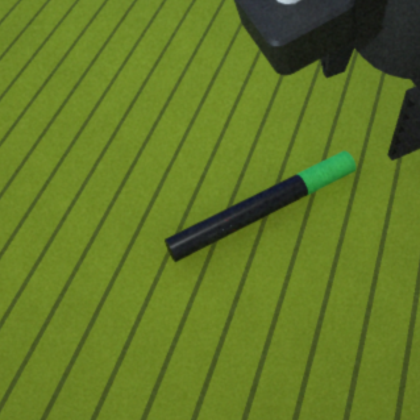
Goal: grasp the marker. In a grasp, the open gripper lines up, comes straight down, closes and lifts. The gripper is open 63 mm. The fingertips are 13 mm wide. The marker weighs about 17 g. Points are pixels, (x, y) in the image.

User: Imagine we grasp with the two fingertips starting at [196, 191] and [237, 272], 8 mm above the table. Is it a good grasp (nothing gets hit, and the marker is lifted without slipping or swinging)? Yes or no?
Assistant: Yes
